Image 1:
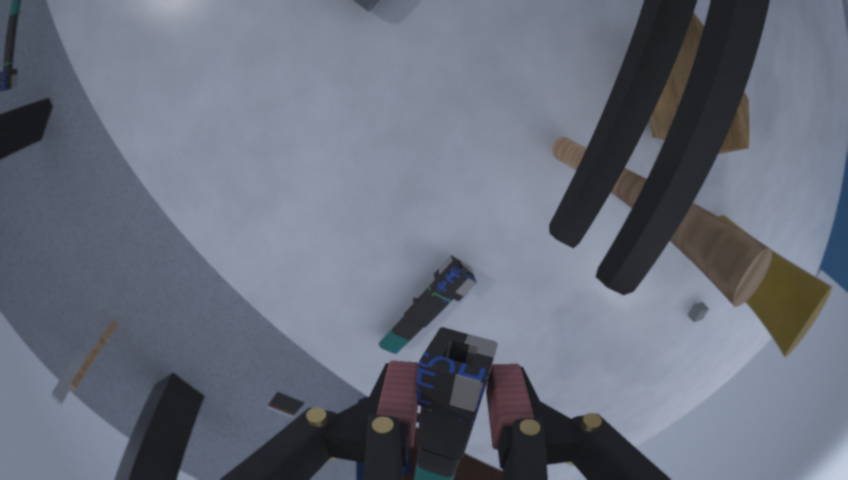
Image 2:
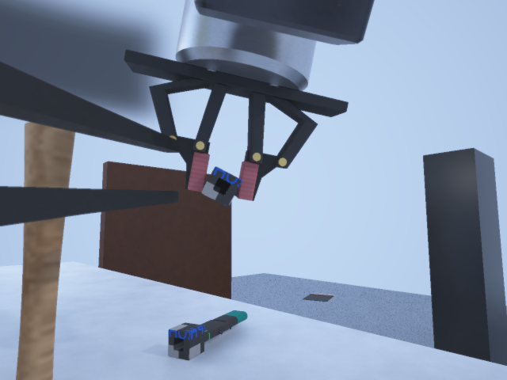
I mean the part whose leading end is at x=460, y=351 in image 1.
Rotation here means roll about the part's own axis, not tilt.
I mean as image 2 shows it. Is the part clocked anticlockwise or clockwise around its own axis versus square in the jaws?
Clockwise
